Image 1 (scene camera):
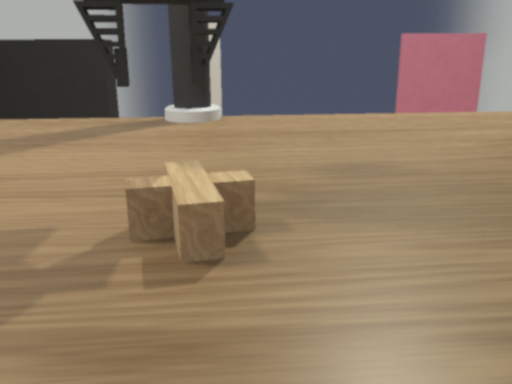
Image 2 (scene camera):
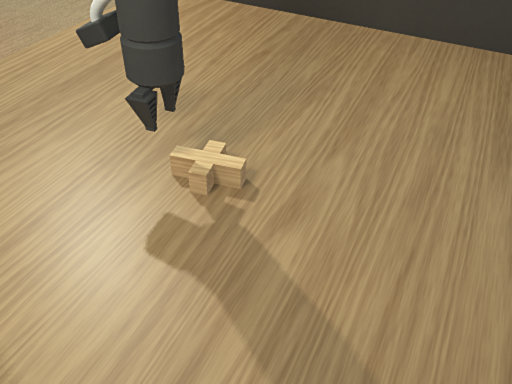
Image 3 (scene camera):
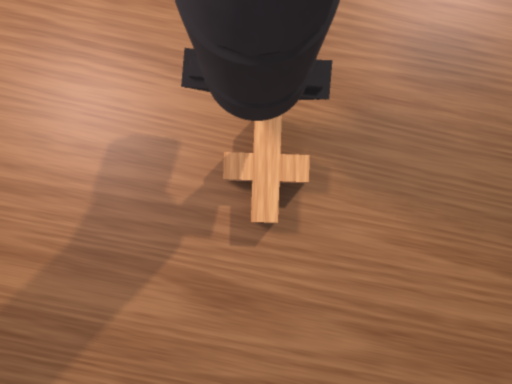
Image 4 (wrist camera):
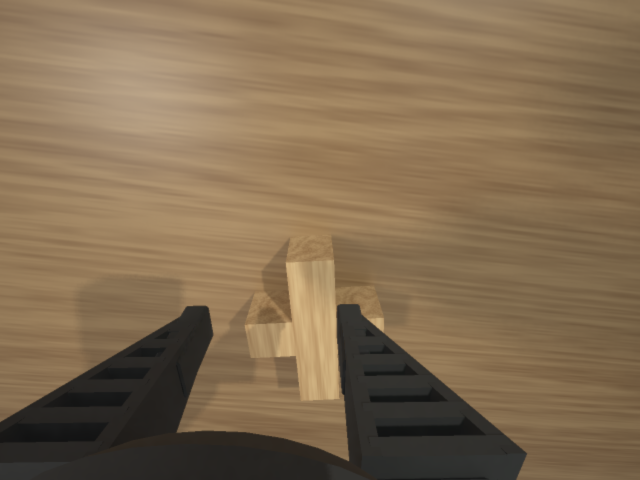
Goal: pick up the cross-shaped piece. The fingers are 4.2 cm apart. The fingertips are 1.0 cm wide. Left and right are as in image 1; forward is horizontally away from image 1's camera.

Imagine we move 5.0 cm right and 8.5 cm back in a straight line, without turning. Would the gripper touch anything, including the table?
No.
